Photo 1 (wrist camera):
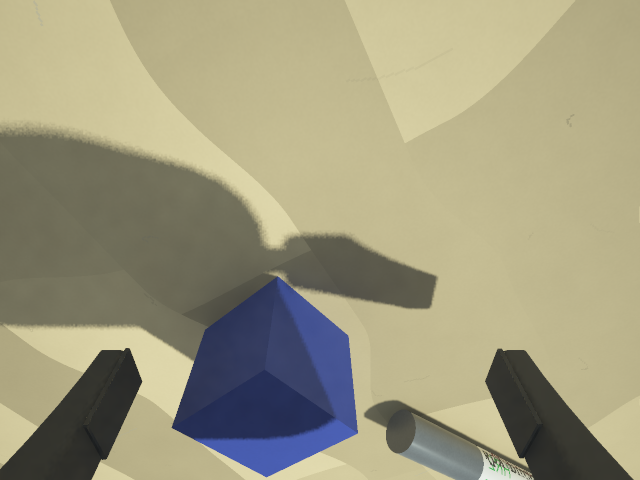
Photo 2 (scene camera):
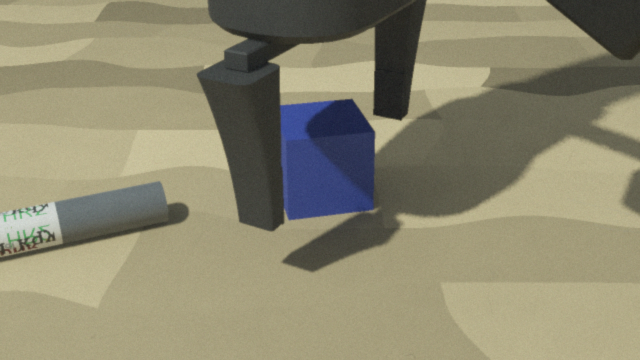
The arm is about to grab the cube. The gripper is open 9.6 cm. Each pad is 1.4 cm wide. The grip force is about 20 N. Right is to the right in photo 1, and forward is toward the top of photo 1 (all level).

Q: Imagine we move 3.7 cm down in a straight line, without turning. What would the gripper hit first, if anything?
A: The table
